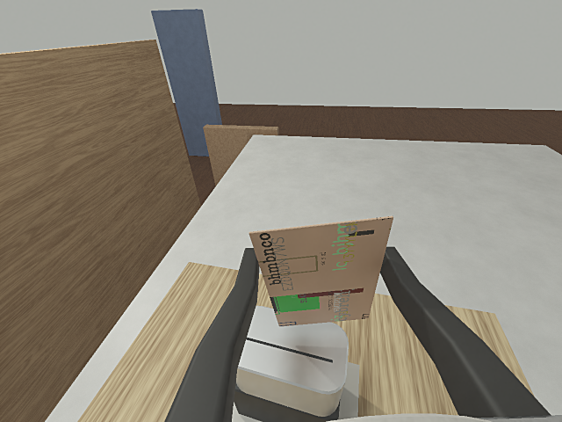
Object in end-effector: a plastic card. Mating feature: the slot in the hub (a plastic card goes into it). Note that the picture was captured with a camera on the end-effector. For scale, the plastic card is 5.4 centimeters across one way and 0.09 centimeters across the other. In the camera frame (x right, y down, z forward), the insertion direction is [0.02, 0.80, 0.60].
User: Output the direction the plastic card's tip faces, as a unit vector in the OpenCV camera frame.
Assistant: [0.12, 0.72, 0.68]
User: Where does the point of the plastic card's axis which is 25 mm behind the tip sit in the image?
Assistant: x=322, y=302
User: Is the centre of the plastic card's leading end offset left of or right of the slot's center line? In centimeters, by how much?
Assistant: 2.1 cm right
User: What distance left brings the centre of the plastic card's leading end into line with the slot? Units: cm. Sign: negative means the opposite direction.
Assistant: 2.1
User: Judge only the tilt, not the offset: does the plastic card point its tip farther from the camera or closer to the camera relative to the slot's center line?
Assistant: Farther
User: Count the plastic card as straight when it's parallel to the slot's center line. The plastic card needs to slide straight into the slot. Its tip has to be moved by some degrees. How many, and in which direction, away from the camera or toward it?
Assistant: 7 degrees, toward the camera.
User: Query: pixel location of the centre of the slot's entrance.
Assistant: x=286, y=349
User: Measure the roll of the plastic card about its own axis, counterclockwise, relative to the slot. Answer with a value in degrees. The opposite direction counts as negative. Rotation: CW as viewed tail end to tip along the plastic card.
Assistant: 17
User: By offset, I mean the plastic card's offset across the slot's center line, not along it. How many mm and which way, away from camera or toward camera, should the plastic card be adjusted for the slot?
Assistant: 13 mm toward the camera.
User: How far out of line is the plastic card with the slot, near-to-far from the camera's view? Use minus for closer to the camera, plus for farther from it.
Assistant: +13 mm
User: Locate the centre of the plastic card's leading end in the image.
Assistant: x=323, y=322
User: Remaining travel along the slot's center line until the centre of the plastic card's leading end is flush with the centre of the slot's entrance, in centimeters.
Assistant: 1.1 cm
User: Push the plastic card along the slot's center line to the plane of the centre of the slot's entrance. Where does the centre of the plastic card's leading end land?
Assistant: x=322, y=331
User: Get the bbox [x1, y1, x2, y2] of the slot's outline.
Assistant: [244, 336, 331, 362]
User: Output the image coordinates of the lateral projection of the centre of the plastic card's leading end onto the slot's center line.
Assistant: x=286, y=339
